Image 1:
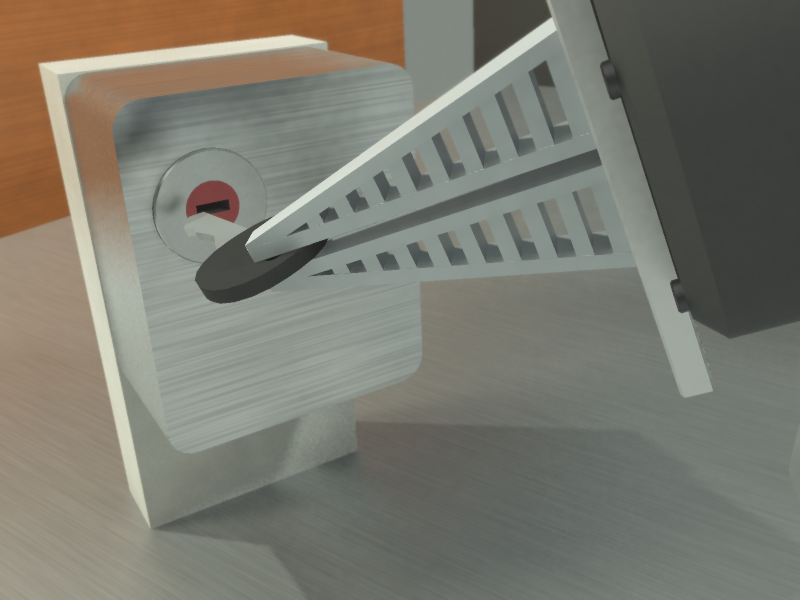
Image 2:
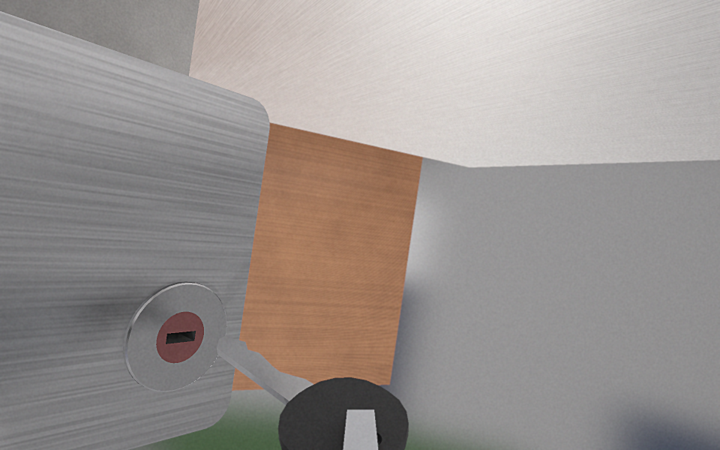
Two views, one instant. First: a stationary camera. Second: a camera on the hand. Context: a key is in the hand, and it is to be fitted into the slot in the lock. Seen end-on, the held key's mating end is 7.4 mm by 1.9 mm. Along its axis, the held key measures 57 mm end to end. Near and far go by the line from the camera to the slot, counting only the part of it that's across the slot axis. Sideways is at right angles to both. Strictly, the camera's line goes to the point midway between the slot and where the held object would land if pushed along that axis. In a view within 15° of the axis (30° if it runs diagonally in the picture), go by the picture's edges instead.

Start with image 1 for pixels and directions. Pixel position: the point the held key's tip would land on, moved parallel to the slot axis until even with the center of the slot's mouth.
(179, 215)

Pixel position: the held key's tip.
(188, 222)

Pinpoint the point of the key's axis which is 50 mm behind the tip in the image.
(274, 259)

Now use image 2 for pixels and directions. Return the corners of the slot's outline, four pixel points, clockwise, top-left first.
(166, 333), (195, 330), (194, 340), (165, 344)

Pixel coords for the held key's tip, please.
(223, 340)

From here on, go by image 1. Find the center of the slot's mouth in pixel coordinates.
(213, 207)

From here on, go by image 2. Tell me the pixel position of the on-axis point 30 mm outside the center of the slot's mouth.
(253, 373)

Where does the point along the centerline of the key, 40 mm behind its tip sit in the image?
(329, 414)

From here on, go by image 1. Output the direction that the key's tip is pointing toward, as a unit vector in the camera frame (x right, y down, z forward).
[-0.52, -0.21, 0.83]

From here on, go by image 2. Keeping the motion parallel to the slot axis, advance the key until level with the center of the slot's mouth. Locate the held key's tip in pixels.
(209, 333)

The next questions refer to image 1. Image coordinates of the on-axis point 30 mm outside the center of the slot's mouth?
(263, 242)

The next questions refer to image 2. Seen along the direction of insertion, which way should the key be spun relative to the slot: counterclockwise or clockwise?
It should be spun clockwise.

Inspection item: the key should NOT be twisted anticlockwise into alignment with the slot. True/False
True

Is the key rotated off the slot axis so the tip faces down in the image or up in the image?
Up

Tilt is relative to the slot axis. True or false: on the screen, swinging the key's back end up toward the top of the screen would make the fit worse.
False

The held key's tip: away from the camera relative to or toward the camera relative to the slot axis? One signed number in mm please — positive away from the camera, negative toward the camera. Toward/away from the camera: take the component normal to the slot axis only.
7.5

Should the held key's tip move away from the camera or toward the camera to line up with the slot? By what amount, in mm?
Toward, 7.5 mm

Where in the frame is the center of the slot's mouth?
(181, 337)

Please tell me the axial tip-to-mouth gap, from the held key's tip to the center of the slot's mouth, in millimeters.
6.4 mm

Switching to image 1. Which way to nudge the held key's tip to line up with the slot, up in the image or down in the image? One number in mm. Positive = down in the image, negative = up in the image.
-0.6

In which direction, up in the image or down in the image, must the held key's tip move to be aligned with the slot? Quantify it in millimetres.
Up, 0.6 mm
